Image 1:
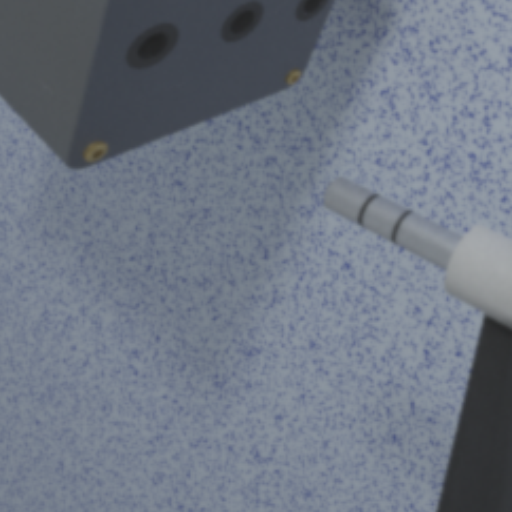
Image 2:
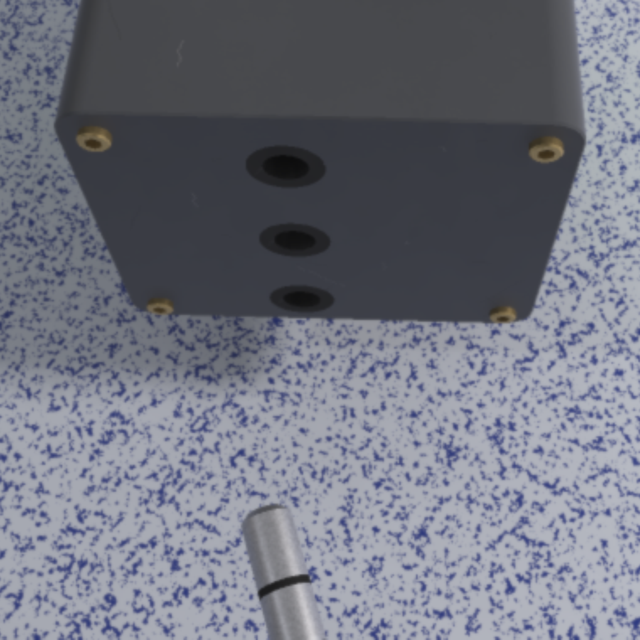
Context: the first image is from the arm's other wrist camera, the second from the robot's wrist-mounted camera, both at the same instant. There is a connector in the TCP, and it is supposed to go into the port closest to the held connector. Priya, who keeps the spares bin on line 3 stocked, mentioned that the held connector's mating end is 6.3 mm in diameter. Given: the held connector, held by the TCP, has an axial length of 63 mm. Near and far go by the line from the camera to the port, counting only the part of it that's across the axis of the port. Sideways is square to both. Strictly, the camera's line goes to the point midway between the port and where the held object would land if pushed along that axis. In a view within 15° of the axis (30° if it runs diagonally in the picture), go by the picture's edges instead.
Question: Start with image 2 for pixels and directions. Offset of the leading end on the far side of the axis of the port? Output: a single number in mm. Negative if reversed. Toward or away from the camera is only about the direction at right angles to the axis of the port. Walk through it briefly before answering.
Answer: Image 2: leading end at (264, 511), port at (285, 167)
Image 1: leading end at (331, 190), port at (153, 46)
Let g be the gap along the axis, d the offset away from image 2's camera, and s the offset to the right in image 2
s ≈ 0.6 mm
In image 2 it looks 42.3 mm out along the axis: 0.86 g + 0.51 d = 42.3
In image 1 it looks -2.9 mm across the axis (down is positive): -0.67 d - 0.74 s = -2.9
Solving: g = 47.0 mm, d = 3.7 mm
Answer: +3.7
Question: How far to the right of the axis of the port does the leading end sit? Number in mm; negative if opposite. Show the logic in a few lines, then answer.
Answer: Leading end at (264, 511), port at (285, 167)
Gap along the axis ≈ 47.2 mm
Pushed straight in, it lands at (289, 180)
Its miss has a component of 4.3 px to the right
Scale that way ≈ 6.99 px/mm
Offset = 4.3 / 6.99 = 0.6 mm
Answer: +0.6
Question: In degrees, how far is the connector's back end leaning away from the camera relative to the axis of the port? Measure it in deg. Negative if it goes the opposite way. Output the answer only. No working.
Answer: -2
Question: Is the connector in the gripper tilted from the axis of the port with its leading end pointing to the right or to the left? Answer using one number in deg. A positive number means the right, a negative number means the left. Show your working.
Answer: Leading end at (264, 511)
10 mm back along its center line: (285, 592)
If it were straight, that would be at (257, 597)
The difference has a component of 27.7 px to the right
At about 8.48 px/mm, that's 27.7 / 8.48 = 3.3 mm
Its back end leans asin(3.3 / 10) = 19° that way, so its leading end points to the left
Answer: -19
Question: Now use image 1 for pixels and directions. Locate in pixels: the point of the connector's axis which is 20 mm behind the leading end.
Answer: (418, 235)
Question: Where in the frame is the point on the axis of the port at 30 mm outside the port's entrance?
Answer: (254, 140)
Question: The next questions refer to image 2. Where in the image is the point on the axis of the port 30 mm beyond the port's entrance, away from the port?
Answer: (270, 367)
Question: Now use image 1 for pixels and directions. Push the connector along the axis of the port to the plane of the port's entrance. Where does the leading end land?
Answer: (169, 40)
